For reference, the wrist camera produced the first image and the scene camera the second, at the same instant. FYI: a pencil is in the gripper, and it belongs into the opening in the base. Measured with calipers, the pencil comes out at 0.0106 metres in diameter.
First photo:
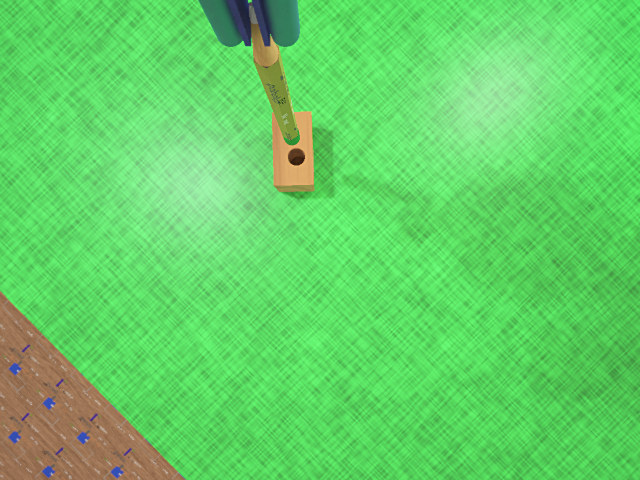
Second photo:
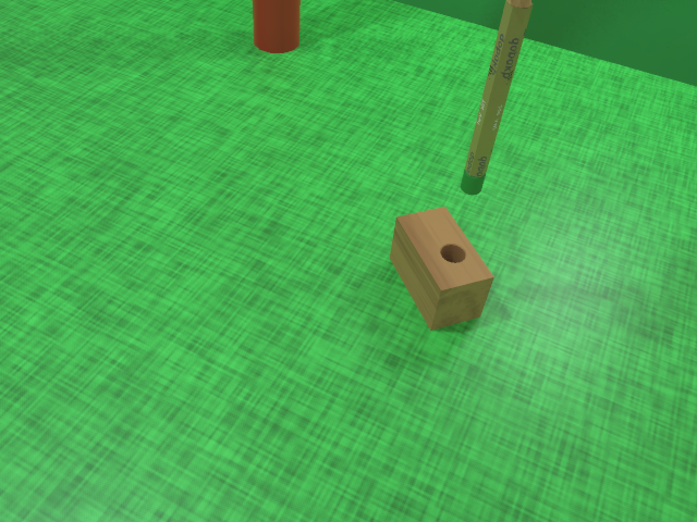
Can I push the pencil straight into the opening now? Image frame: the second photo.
Yes. It's lined up and straight, so guide it straight in.
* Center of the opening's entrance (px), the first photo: [296, 156]
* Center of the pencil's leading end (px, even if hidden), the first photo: [292, 137]
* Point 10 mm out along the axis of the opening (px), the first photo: [295, 153]
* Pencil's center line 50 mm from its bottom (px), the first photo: [282, 106]
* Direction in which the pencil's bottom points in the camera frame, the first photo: [0.01, 0.00, 1.00]
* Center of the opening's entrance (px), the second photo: [453, 253]
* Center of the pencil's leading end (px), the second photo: [470, 189]
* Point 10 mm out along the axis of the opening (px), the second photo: [456, 240]
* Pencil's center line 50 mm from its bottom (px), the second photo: [493, 103]
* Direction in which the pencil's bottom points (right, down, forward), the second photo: [-0.06, 0.69, 0.73]
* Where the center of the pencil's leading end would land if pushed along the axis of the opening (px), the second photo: [453, 251]
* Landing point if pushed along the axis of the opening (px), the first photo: [297, 155]
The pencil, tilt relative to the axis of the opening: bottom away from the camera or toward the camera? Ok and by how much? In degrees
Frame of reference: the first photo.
0.0 degrees
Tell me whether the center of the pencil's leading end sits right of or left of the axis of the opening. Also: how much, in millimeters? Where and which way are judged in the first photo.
Right, 0.8 mm
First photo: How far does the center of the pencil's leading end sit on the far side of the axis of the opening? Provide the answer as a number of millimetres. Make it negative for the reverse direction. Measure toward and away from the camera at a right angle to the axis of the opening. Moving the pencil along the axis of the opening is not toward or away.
0.6
